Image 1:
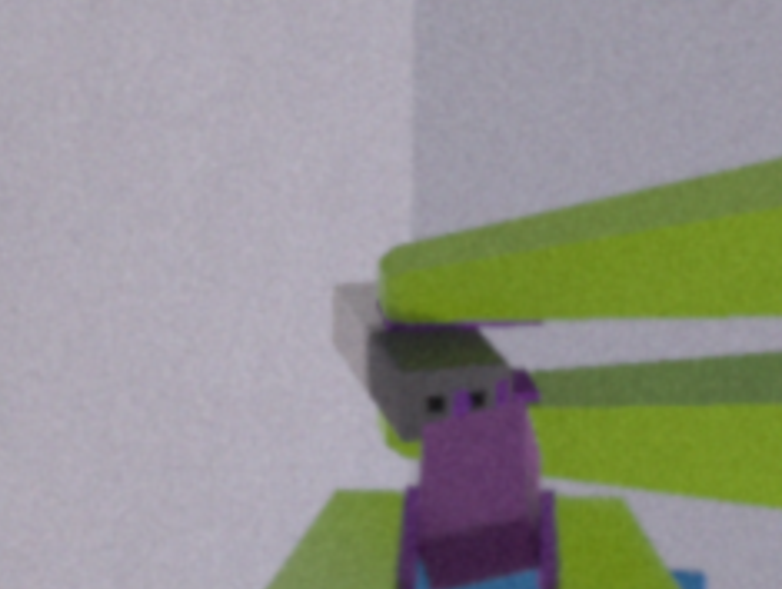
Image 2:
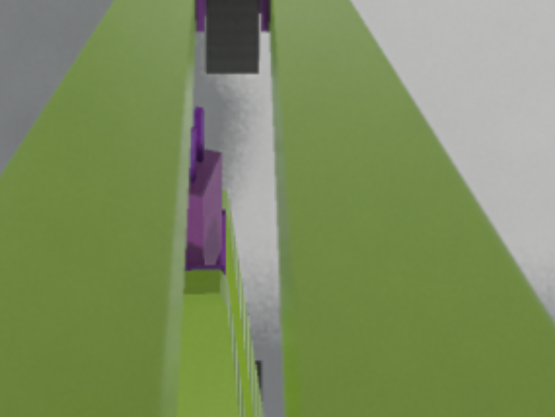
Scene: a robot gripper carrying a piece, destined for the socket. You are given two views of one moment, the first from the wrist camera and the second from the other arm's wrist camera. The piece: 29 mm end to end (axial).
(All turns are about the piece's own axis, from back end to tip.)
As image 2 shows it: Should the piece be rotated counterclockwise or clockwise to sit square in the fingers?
counterclockwise
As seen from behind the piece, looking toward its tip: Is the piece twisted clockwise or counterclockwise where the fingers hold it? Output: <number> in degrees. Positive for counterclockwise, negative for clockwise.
+17
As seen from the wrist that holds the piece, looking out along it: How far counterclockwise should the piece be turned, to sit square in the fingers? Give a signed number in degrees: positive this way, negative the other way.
-17
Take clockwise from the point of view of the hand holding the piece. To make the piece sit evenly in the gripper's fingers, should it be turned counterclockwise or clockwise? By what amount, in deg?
clockwise, 17°
